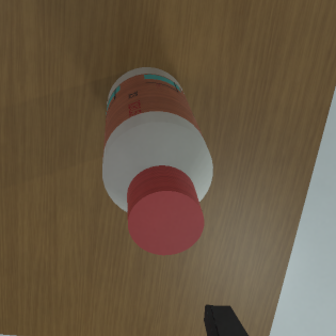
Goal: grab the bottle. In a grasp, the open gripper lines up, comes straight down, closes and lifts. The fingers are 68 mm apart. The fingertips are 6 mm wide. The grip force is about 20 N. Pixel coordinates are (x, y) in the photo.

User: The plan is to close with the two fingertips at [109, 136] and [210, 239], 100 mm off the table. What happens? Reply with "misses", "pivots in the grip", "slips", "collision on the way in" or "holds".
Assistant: holds
